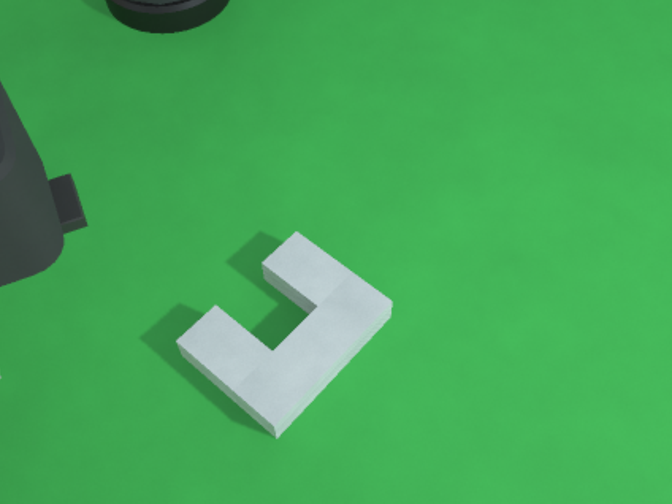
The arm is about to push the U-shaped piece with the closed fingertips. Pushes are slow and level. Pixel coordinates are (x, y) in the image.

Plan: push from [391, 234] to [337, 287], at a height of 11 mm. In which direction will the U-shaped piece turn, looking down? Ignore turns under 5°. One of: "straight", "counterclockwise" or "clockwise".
straight
